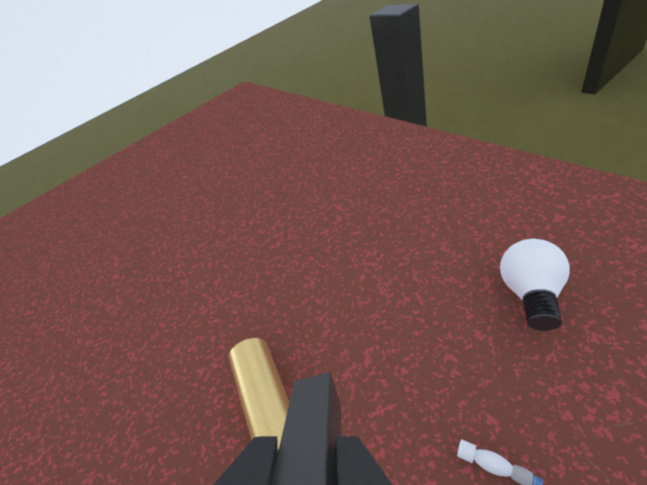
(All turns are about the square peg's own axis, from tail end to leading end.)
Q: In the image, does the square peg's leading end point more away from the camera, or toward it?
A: away
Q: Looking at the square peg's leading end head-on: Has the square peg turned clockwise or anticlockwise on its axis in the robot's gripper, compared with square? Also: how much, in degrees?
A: 17° clockwise
